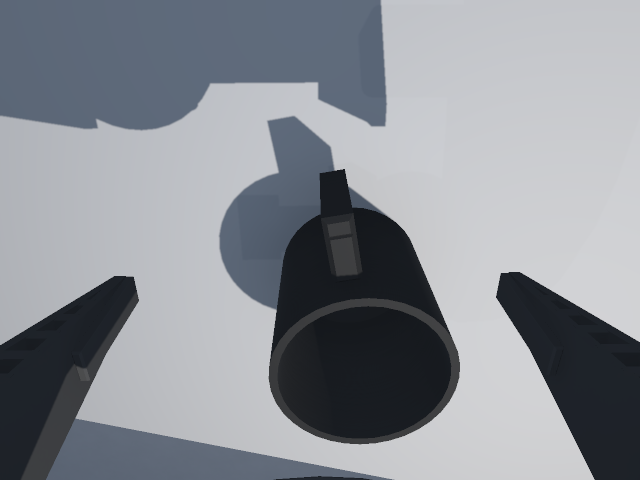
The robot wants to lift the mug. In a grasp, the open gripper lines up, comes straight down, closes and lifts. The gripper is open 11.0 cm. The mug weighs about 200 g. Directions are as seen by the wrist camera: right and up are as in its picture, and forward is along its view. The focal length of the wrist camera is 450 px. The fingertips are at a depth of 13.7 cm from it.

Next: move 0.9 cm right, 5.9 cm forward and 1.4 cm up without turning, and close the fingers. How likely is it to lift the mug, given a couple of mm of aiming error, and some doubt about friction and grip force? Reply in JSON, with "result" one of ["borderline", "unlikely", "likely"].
{"result": "likely"}
